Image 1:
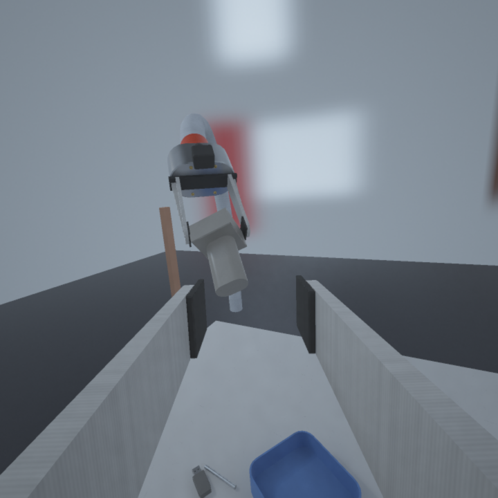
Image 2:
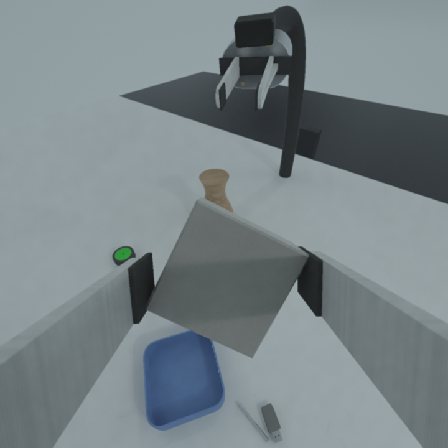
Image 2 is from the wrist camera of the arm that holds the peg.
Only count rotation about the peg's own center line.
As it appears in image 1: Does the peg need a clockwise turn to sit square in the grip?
Yes
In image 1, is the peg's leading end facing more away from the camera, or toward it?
Toward
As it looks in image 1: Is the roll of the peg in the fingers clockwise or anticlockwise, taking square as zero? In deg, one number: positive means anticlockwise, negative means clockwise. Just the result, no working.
+29
